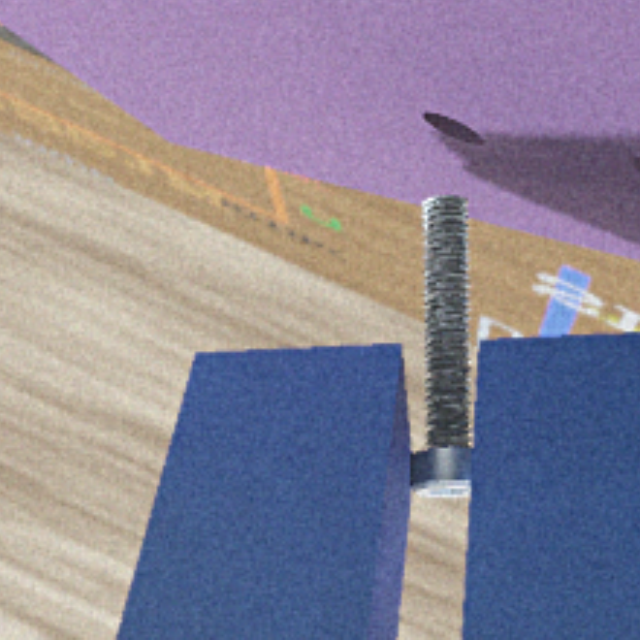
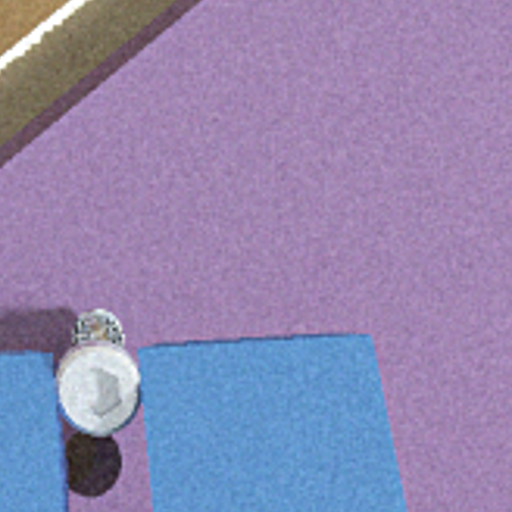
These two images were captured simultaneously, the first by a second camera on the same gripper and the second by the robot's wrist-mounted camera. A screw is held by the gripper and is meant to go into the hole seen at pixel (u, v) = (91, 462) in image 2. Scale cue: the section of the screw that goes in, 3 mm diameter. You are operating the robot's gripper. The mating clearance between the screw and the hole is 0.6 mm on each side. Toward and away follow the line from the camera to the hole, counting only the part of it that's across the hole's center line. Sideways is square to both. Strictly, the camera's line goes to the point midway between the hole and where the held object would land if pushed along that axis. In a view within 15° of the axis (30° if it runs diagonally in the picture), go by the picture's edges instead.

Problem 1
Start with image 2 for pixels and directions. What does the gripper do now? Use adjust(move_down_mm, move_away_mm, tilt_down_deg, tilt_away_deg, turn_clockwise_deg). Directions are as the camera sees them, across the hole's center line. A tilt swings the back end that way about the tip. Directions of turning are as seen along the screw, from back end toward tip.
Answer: adjust(7.4, 3.2, -11, 23, 0)
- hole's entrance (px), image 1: [453, 128]
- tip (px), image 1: [445, 200]
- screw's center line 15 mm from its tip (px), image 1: [448, 444]
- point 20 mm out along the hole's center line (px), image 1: [307, 445]
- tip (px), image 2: [98, 332]
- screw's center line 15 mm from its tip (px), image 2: [98, 381]
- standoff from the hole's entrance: 0.0024 m
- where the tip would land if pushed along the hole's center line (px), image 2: [81, 327]
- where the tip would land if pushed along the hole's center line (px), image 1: [461, 166]
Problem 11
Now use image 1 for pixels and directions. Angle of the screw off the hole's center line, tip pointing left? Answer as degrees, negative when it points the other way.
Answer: 25
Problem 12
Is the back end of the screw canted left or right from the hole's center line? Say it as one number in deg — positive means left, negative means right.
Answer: -25
